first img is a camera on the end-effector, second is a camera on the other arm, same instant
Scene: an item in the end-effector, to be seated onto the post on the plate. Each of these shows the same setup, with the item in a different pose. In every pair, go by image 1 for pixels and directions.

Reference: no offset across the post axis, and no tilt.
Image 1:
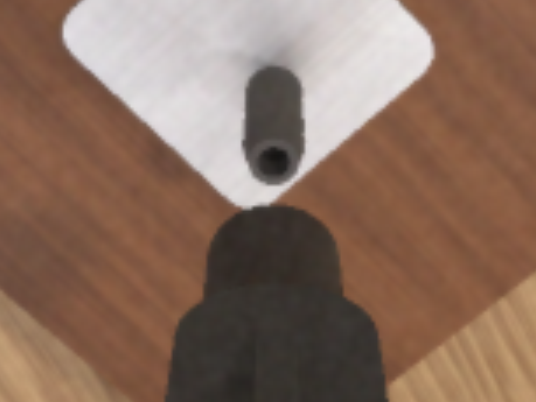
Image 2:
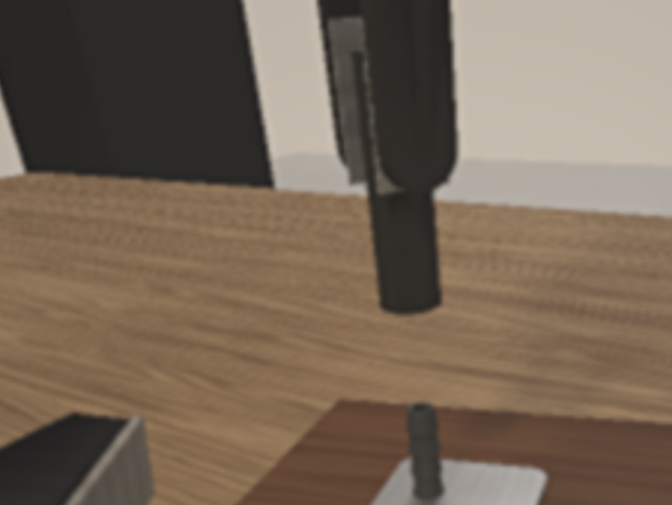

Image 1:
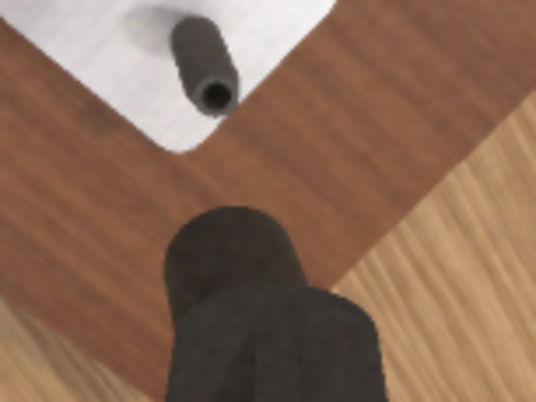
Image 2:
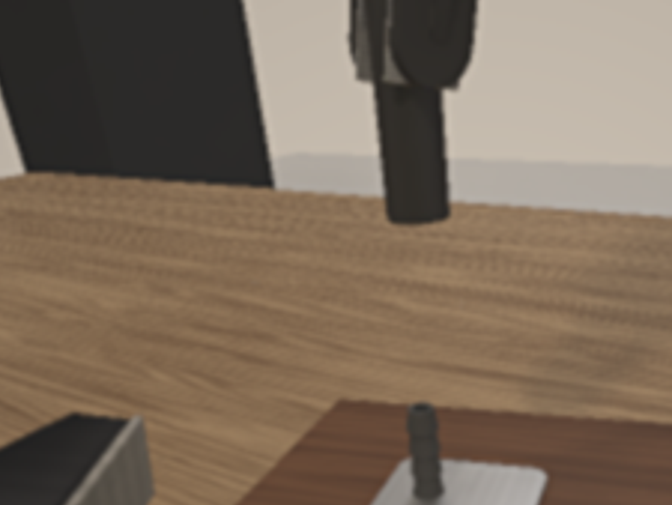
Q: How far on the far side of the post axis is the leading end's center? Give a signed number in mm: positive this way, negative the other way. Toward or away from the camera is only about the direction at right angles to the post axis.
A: +0.6
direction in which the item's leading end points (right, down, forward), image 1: [-0.18, -0.38, 0.91]
